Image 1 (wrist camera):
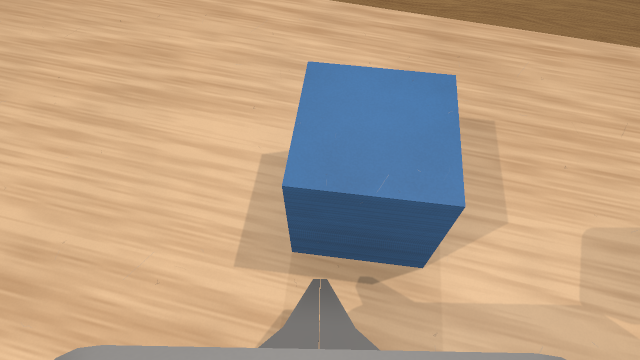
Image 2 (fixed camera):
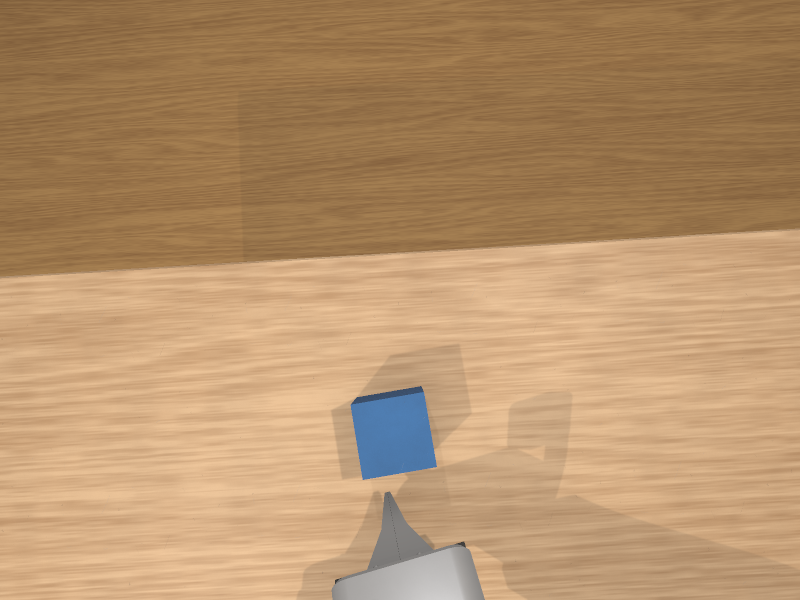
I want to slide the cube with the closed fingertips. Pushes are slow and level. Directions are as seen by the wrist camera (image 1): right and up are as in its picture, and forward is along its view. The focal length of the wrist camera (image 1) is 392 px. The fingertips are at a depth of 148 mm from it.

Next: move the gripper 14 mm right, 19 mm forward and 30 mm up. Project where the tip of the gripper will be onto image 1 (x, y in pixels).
[353, 200]

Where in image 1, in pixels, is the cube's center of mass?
[368, 169]

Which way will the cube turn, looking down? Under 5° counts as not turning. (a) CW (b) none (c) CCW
b
